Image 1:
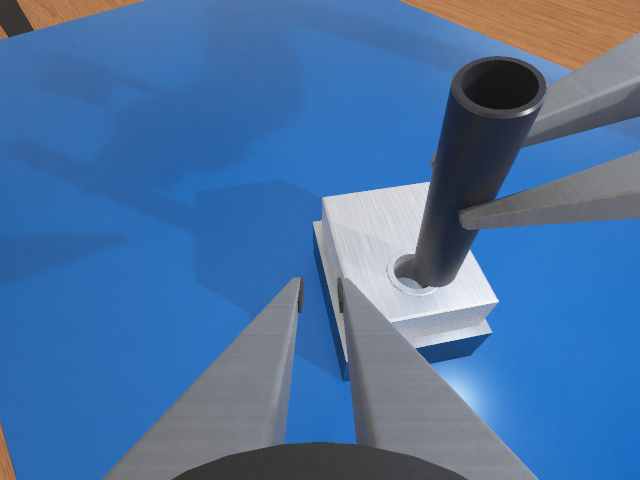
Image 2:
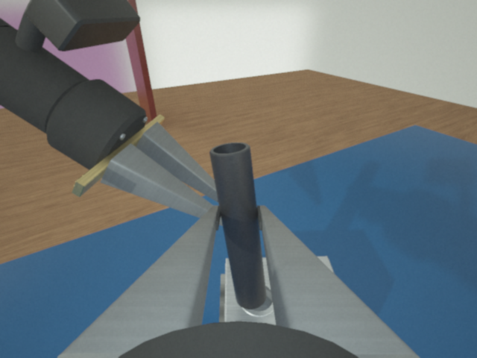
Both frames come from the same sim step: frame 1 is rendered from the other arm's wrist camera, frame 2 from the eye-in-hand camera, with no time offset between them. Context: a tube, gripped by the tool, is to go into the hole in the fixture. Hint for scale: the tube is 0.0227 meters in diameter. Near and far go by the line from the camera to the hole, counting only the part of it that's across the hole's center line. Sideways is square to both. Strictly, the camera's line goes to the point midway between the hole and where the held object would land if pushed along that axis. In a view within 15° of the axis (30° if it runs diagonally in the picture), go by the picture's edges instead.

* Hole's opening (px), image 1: (414, 270)
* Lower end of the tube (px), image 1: (434, 267)
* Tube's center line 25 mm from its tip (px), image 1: (442, 245)
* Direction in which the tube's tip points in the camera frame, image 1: [0.14, 0.47, 0.87]
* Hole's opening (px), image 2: (258, 296)
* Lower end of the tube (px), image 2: (251, 295)
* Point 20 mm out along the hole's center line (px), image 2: (259, 280)
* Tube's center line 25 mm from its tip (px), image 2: (247, 269)
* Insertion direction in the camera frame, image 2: [0.00, 0.83, 0.55]
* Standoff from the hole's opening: 0.0117 m
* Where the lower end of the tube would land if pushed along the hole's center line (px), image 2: (250, 304)
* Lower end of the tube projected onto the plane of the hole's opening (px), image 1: (429, 278)
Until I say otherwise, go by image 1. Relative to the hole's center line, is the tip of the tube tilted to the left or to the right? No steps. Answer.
Right
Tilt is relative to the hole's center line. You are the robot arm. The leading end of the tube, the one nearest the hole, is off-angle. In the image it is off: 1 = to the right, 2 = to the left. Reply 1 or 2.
1
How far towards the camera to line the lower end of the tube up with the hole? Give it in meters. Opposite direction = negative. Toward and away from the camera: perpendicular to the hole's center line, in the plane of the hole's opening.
-0.0008
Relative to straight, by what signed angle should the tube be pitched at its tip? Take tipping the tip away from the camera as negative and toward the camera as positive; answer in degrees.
+11.2°
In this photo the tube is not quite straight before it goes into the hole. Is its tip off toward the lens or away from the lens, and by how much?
Away from the lens, 11.2°
